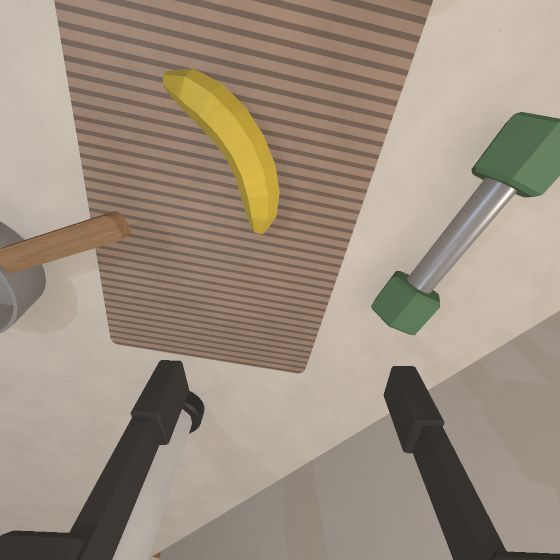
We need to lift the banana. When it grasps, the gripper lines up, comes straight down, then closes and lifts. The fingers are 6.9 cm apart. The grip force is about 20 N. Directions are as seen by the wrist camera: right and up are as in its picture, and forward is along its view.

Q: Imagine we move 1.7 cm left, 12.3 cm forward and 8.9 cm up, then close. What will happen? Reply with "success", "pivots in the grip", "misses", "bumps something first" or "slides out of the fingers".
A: misses

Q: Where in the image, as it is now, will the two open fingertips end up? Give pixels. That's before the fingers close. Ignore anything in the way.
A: (218, 211) and (303, 212)

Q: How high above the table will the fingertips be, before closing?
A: 3.1 cm
